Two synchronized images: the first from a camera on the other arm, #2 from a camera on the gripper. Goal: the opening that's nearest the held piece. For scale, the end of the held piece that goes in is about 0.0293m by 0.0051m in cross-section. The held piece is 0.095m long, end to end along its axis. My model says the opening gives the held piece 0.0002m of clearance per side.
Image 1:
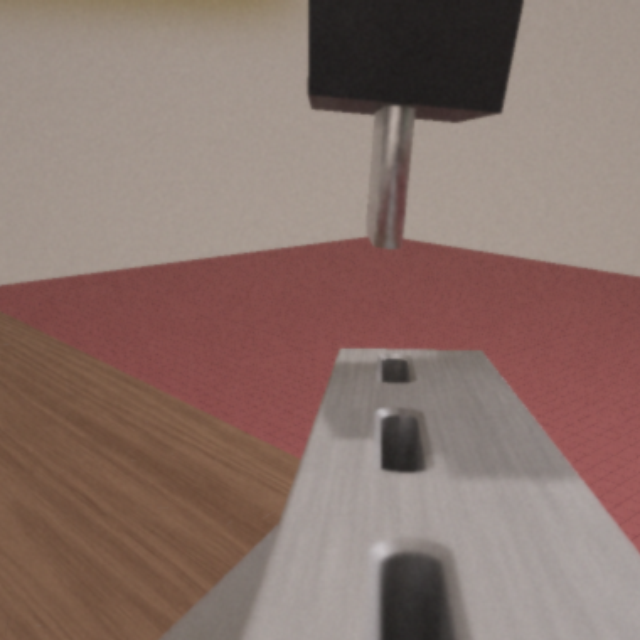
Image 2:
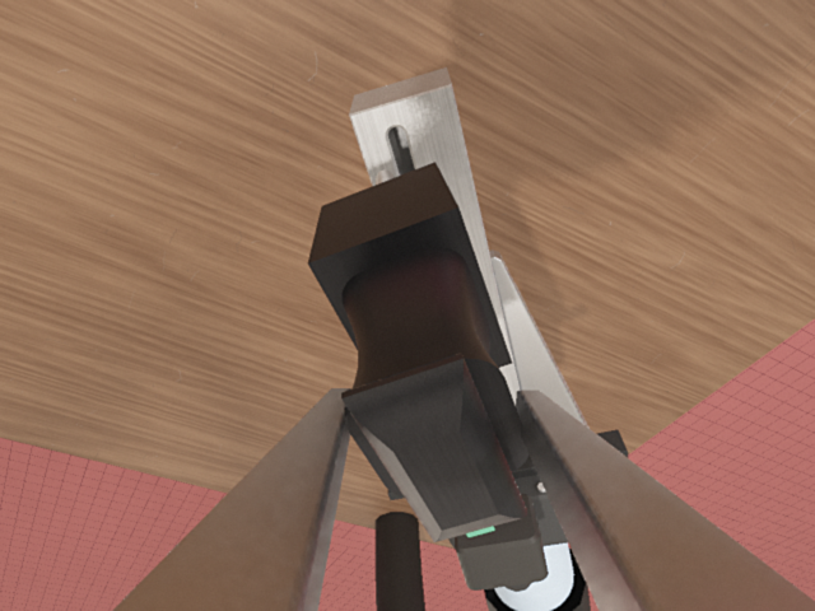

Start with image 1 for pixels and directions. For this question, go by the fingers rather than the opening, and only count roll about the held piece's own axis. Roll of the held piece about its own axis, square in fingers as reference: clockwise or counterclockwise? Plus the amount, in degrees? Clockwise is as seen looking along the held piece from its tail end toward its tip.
21° counterclockwise
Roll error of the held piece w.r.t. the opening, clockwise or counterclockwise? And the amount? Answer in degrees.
5° counterclockwise
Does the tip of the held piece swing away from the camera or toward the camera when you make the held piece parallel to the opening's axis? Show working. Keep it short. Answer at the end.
Tip at (382, 239)
30 mm back along its center line: (397, 66)
If it were straight, that would be at (385, 68)
The difference has a component of 2.8 px toward the camera
At about 1.14 px/mm, that's 2.8 / 1.14 = 2.5 mm
Its tail end leans asin(2.5 / 30) = 5° that way, so its tip points away from the camera
=> toward
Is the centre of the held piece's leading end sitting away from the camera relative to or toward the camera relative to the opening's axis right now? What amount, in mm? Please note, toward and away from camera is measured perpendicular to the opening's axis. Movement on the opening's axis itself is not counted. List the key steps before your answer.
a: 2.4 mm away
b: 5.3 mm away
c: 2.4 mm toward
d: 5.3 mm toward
Image 1: tip at (382, 239), opening at (395, 367)
Image 2: tip at (399, 211), opening at (406, 171)
Let g be the gap along the axis, d the offset away from image 1's camera, and s the offset to the right in image 1
s ≈ -3.1 mm
In image 1 it looks 23.9 mm out along the axis: 0.98 g + 0.18 d = 23.9
In image 2 it looks 11.6 mm out along the axis: 0.35 g - 0.91 d - 0.23 s = 11.6
Solving: g = 24.8 mm, d = -2.4 mm
=> c
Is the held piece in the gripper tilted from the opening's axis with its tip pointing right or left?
left
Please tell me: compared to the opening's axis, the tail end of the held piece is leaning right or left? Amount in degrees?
4° right
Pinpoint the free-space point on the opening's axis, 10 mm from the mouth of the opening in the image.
(396, 316)
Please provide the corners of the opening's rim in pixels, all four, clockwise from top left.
(381, 354), (407, 354), (412, 382), (381, 381)
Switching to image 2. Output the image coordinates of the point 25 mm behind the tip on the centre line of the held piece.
(407, 256)
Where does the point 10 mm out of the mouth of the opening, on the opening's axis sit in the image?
(406, 182)
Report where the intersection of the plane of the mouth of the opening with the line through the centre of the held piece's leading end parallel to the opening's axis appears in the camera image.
(399, 180)
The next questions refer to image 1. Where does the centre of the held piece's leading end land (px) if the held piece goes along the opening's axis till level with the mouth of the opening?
(380, 369)
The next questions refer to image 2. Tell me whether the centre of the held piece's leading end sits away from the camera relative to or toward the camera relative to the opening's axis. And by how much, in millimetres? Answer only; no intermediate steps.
3.1 mm away
